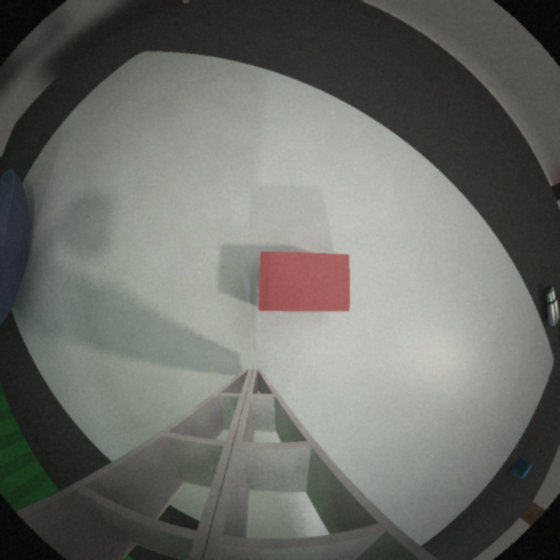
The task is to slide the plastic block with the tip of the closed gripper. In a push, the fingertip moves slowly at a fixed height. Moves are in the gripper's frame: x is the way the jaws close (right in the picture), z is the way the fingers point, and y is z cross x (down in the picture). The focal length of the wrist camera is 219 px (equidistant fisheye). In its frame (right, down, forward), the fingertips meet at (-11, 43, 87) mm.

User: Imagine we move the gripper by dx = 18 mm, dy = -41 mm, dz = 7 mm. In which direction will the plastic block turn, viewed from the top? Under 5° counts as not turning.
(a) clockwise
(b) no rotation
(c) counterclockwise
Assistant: a

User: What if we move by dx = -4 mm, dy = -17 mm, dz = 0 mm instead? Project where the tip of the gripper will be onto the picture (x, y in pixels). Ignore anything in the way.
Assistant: (241, 344)

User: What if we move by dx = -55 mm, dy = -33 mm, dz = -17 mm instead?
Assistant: (108, 311)
